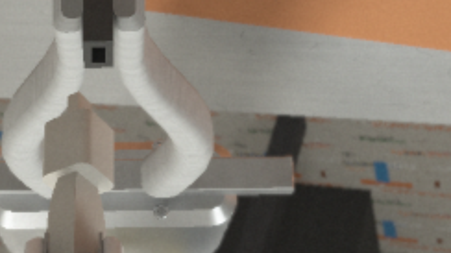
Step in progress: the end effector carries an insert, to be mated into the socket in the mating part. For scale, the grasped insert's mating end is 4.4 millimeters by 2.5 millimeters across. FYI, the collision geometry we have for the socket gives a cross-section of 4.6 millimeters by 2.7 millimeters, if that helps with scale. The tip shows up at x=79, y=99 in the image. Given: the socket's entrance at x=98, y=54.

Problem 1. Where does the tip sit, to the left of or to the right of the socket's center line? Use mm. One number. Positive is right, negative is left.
-3.4
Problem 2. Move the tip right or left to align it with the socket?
right
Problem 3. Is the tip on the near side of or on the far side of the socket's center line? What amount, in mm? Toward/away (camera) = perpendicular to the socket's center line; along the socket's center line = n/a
near side, 1.1 mm
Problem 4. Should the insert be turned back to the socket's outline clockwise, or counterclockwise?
clockwise
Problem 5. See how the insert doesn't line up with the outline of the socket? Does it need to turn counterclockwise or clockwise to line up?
clockwise
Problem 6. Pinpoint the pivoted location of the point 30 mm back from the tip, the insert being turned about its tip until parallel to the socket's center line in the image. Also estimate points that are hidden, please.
x=77, y=240
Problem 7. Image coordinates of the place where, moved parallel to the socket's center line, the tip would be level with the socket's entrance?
x=80, y=50
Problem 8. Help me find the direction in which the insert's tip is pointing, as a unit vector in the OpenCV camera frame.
[0.00, -0.87, 0.48]
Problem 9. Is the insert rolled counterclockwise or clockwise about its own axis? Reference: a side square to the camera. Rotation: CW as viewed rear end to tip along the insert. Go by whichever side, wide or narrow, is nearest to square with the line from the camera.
counterclockwise
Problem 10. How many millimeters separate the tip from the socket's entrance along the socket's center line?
11.7 mm
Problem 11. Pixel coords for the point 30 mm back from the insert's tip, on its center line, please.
x=77, y=240
